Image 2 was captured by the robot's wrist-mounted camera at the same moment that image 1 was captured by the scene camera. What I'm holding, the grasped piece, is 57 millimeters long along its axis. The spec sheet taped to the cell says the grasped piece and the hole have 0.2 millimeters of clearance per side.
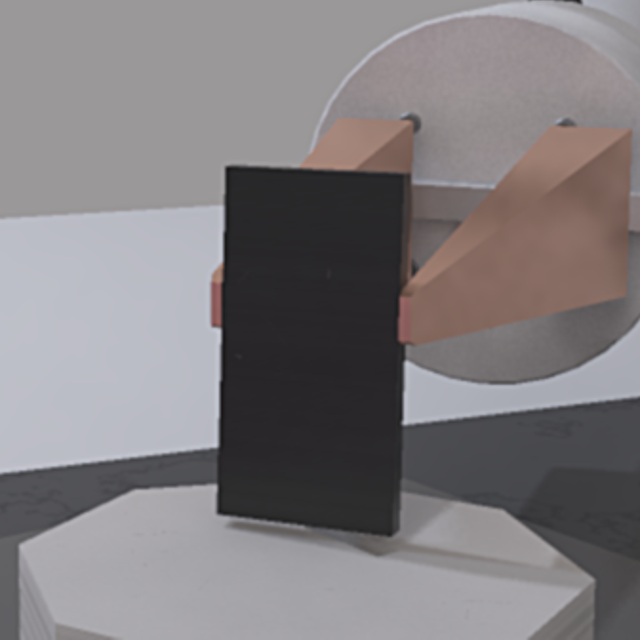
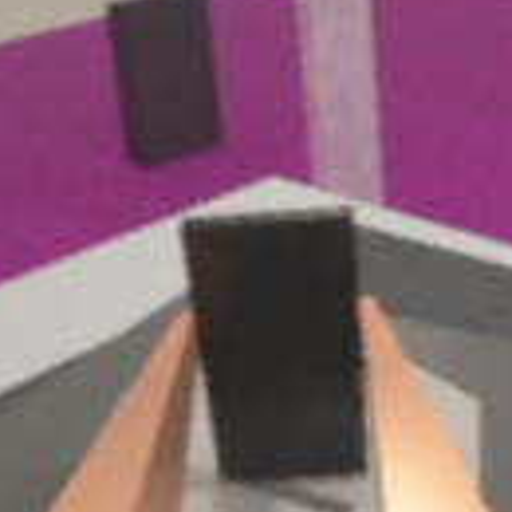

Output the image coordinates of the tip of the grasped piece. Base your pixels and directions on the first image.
(306, 523)
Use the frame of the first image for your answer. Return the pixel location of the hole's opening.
(325, 528)
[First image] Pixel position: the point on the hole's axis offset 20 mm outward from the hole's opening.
(326, 408)
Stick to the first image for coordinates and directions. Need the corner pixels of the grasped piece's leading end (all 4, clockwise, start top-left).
(216, 515), (225, 509), (399, 531), (392, 537)
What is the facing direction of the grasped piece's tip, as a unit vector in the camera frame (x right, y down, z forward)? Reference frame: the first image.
[-0.02, 1.00, 0.06]
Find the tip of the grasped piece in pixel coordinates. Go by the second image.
(294, 473)
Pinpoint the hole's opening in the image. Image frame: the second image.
(284, 491)
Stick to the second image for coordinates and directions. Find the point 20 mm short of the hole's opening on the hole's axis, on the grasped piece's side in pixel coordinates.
(274, 407)
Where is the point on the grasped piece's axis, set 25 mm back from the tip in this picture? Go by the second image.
(283, 372)
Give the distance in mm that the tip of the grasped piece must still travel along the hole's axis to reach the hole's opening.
2 mm
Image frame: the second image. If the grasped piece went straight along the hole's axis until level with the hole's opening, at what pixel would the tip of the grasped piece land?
(295, 479)
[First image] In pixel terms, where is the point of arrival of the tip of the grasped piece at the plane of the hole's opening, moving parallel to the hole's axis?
(306, 533)
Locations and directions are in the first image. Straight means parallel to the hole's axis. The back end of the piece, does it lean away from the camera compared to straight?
Yes
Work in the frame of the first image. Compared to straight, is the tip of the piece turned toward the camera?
Yes
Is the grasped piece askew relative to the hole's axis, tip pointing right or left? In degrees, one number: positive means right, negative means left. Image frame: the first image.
-1
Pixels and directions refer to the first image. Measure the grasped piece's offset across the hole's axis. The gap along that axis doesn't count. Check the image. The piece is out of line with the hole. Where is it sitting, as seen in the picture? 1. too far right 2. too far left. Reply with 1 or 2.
2
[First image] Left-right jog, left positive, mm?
-3 mm
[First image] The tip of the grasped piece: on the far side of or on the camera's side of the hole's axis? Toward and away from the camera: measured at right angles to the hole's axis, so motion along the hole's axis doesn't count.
camera's side
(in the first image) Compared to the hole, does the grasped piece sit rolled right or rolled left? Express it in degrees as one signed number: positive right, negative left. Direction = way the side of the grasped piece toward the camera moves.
32
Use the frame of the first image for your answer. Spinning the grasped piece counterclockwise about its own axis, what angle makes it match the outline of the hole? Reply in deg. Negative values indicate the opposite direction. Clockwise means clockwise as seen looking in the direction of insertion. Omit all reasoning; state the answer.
-32
